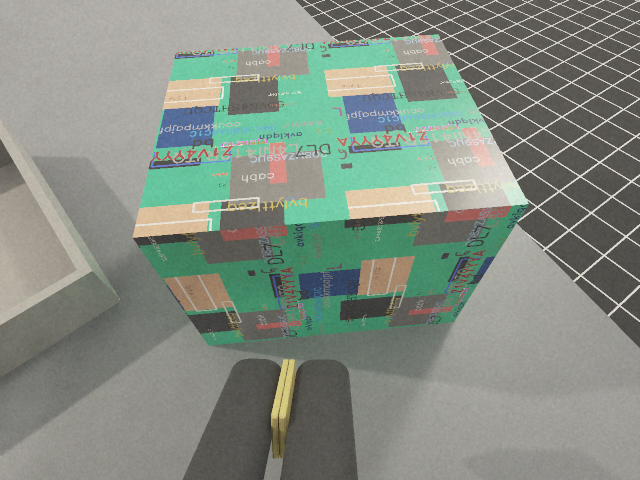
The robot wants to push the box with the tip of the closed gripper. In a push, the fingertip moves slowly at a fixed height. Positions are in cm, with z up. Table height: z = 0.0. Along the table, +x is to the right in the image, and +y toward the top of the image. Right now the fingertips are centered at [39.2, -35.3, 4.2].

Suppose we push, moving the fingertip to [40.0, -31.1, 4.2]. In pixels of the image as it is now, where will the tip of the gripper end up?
[323, 239]

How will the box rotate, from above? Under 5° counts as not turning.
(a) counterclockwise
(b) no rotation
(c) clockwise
b
